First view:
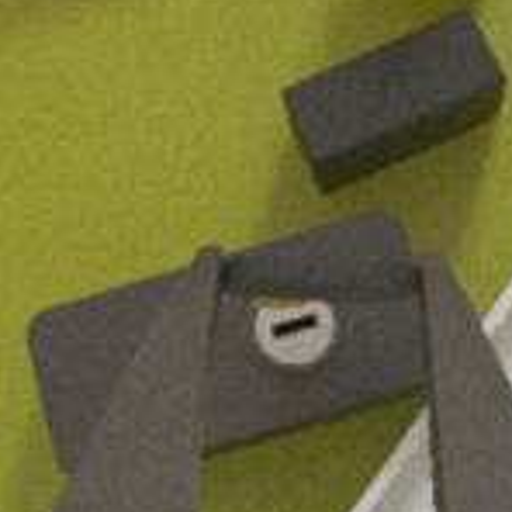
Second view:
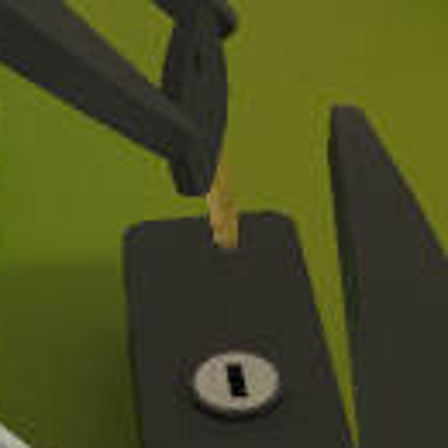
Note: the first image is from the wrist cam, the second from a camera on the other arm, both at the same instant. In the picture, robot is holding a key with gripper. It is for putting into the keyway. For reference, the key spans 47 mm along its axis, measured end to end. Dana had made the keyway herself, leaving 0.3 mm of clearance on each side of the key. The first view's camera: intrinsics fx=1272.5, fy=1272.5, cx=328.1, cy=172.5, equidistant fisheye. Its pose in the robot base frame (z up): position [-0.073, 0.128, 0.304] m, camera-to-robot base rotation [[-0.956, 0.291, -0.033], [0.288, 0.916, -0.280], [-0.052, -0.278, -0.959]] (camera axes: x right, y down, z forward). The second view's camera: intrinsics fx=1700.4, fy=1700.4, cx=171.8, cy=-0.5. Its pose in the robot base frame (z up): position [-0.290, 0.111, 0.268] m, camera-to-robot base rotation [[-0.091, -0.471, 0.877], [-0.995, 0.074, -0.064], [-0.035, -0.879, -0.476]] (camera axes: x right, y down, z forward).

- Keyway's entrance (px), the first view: [294, 325]
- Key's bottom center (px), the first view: [277, 302]
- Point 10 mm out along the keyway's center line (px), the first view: [290, 316]
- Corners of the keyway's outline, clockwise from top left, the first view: [269, 325], [315, 311], [320, 326], [274, 340]
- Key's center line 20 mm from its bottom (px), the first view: [299, 290]
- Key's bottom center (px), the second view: [229, 243]
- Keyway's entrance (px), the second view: [236, 380]
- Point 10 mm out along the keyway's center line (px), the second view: [235, 335]
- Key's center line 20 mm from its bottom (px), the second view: [210, 162]
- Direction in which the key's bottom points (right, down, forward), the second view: [0.17, 0.73, 0.66]
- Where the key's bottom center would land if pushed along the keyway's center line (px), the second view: [232, 377]
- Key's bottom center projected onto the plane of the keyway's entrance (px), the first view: [291, 329]
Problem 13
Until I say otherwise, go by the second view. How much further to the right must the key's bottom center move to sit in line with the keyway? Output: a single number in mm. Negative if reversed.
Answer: 0.6
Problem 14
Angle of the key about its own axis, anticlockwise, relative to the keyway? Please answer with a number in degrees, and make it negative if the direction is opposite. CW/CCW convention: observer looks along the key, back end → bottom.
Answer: -18.2
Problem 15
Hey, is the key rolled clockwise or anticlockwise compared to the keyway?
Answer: Clockwise
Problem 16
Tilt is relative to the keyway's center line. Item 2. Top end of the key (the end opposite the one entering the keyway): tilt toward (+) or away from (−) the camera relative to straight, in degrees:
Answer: 13.7°
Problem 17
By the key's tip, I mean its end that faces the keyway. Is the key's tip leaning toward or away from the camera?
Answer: It's leaning away from the camera.
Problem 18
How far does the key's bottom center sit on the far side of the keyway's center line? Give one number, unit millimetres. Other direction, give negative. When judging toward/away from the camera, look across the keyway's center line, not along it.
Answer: 0.7
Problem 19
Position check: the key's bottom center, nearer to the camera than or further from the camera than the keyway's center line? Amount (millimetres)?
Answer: 0.7 mm further
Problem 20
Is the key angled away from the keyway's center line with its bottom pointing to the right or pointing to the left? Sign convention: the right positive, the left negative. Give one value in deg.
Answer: 7.7
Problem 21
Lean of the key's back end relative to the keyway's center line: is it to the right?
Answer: No
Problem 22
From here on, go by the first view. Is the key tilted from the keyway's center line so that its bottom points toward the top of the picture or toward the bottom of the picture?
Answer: Up
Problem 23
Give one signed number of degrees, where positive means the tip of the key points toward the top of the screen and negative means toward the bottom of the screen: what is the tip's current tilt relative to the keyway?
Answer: 5.1
